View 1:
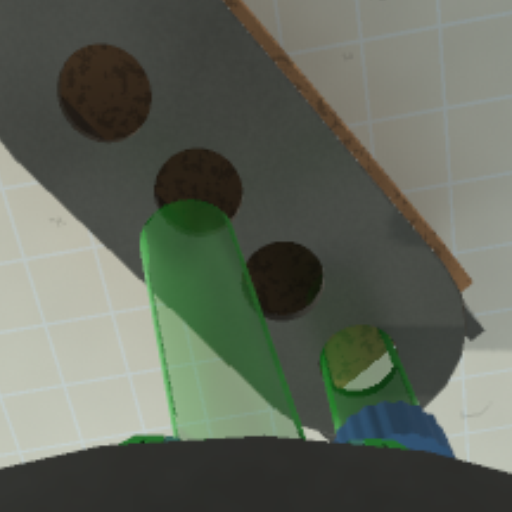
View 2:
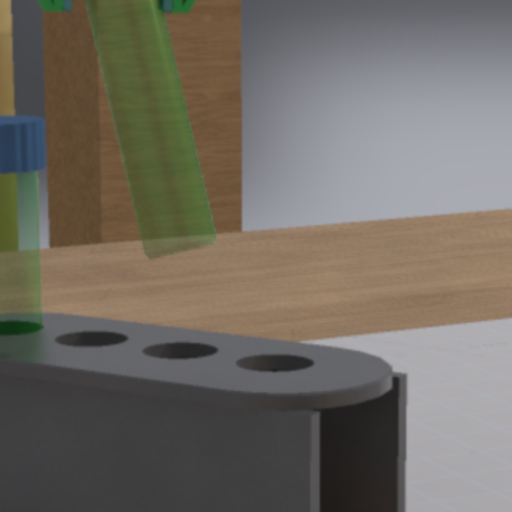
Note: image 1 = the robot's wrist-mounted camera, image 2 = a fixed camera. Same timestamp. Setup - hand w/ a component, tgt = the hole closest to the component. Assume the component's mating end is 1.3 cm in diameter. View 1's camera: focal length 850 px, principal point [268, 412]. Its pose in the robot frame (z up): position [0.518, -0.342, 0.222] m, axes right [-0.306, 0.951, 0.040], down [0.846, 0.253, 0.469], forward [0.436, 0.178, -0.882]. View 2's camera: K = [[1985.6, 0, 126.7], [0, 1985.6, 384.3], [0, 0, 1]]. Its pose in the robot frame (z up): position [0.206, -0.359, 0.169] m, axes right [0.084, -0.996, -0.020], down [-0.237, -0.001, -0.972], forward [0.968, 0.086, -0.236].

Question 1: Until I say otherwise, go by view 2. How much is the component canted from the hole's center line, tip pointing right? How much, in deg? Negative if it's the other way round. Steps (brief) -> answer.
Tip at [182, 251]
30 mm back along its center line: [142, 85]
If it were straight, that would be at [179, 80]
The difference has a component of 37.3 px left
At about 5.71 px/mm, that's 37.3 / 5.71 = 6.5 mm
Its tail end leans asin(6.5 / 30) = 13° that way, so its tip points right
So: 13

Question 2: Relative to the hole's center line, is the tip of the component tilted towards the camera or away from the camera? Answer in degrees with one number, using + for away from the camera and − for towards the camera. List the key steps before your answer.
If it were straight, the component would be seen about 80° from end-on
It's seen about 91° from end-on
Its tail end leans 91 - 80 = 11° away from the camera, so its tip points towards the camera
So: -11

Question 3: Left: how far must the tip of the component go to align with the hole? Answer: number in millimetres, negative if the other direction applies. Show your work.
Tip at [182, 251], hole at [180, 350]
Gap along the axis ≈ 17.5 mm
Pushed straight in, it lands at [183, 347]
Its miss has a component of 3.1 px right
Scale that way ≈ 5.6 px/mm
Offset = 3.1 / 5.6 = 0.6 mm
So: 0.6

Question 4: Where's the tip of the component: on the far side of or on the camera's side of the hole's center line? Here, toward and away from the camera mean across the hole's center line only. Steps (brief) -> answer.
View 2: tip at [182, 251], hole at [180, 350]
View 1: tip at [187, 239], hole at [198, 193]
Let g be the gap along the axis, d the offset away from view 2's camera, and s the offset to the right in view 2
s ≈ 0.6 mm
In view 2 it looks 17.5 mm out along the axis: 0.98 g + 0.22 d = 17.5
In view 1 it looks 6.3 mm out along the axis: 0.24 g + 0.97 d - 0.08 s = 6.3
Solving: g = 17.4 mm, d = 2.3 mm
So: far side
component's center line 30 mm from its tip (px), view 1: [222, 376]
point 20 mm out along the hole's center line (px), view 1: [193, 229]
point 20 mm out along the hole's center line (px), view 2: [178, 239]
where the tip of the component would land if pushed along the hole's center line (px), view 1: [192, 207]

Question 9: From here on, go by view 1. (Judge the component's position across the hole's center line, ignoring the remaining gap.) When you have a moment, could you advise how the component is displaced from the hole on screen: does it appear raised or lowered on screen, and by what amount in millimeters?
Lowered, 2.1 mm

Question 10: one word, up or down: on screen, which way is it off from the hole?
down
